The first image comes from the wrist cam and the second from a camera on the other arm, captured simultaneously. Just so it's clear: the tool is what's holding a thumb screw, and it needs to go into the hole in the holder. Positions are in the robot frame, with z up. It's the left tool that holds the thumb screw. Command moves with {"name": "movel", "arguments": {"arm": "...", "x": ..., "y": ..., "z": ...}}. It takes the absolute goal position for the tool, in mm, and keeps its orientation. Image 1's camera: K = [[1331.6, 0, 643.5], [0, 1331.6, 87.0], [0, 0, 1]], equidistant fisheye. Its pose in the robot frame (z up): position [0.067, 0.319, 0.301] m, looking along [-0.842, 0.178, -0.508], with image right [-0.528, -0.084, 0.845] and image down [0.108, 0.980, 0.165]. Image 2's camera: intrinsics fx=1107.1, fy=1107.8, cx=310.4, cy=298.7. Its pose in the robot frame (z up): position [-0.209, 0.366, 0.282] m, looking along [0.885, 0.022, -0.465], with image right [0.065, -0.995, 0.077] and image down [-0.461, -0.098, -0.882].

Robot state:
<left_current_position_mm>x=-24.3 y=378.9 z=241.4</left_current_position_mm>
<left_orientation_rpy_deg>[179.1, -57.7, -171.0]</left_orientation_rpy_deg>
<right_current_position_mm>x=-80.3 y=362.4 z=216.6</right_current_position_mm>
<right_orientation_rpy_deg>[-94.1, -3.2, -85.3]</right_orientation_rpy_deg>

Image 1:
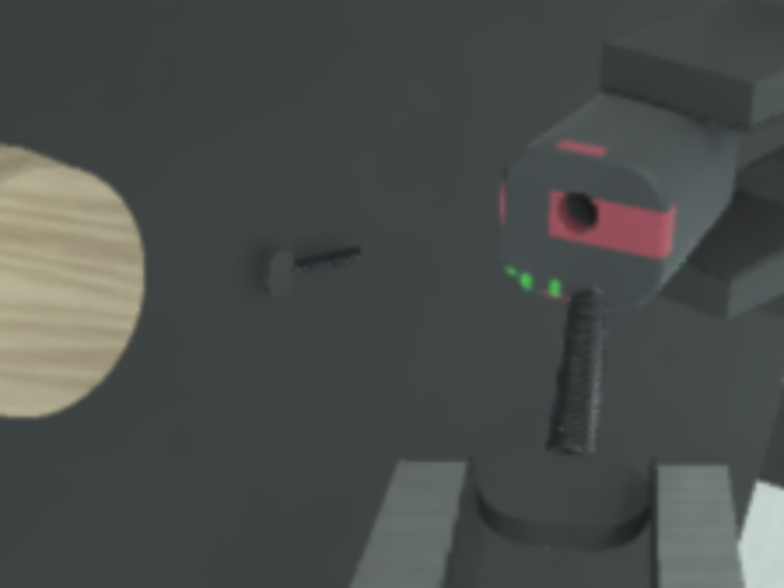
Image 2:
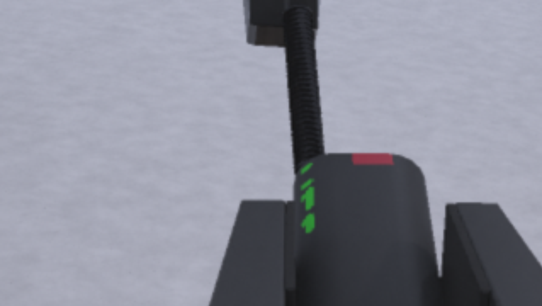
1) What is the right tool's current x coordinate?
-80.3
